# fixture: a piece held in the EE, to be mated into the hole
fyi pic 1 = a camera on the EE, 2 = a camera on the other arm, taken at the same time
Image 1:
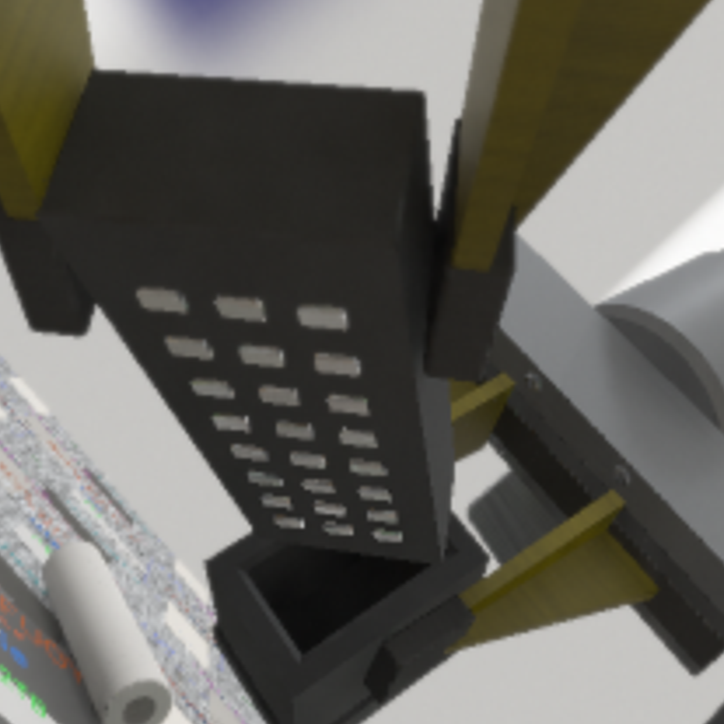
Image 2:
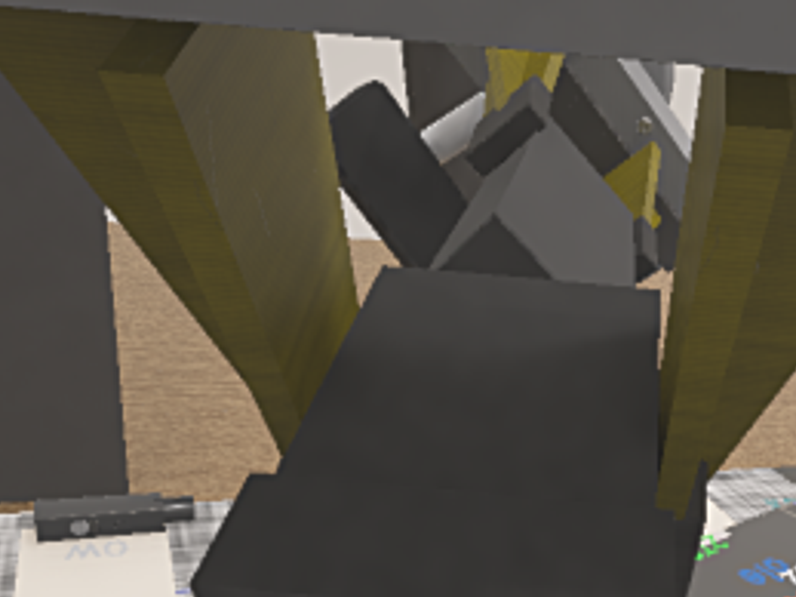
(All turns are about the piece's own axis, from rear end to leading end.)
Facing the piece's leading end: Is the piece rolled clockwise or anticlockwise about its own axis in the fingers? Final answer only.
Anticlockwise
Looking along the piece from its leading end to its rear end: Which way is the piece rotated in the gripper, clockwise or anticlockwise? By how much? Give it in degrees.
Anticlockwise, 4°
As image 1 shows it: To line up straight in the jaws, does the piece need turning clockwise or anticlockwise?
Anticlockwise
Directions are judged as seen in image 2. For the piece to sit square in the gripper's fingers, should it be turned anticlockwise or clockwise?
Clockwise
